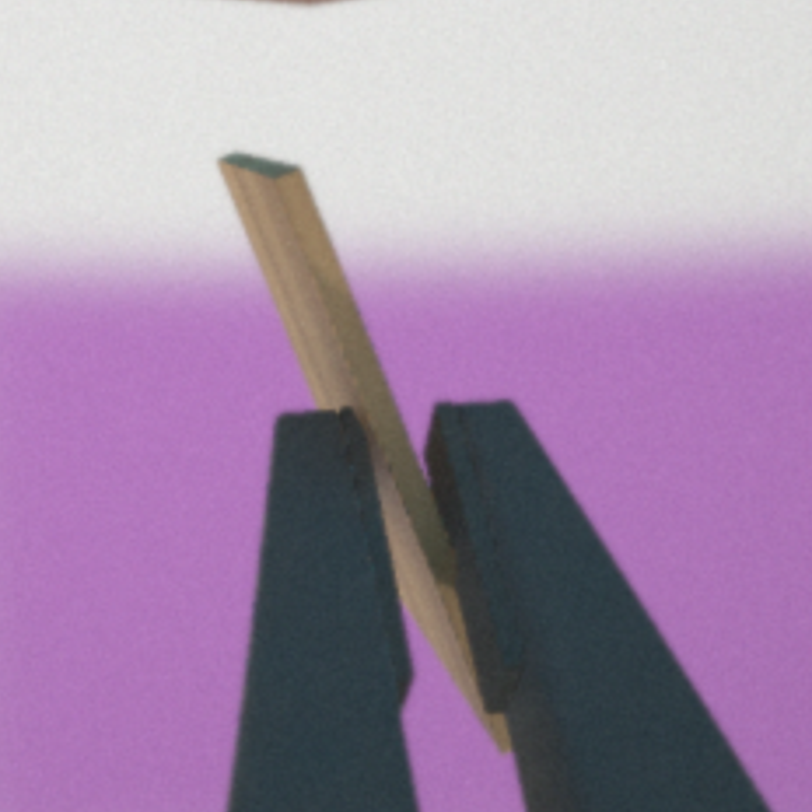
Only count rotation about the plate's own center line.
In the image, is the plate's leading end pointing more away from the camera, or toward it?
away
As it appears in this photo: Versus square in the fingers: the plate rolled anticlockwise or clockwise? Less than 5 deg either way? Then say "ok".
anticlockwise
